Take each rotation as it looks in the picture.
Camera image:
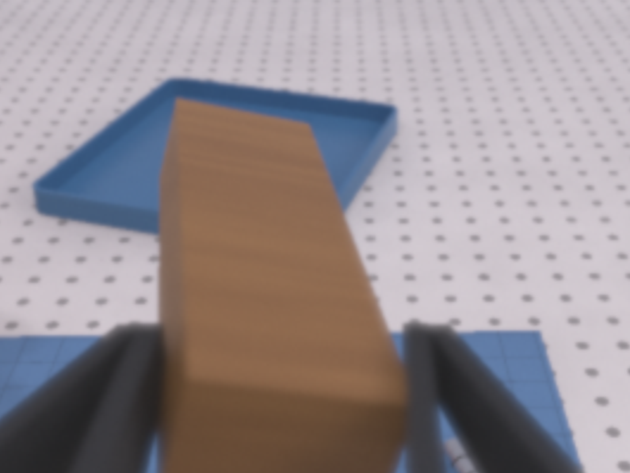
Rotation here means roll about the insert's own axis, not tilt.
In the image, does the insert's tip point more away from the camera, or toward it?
away
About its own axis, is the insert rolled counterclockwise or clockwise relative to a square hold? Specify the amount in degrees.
16° clockwise
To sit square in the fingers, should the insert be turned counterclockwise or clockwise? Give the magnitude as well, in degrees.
16° counterclockwise
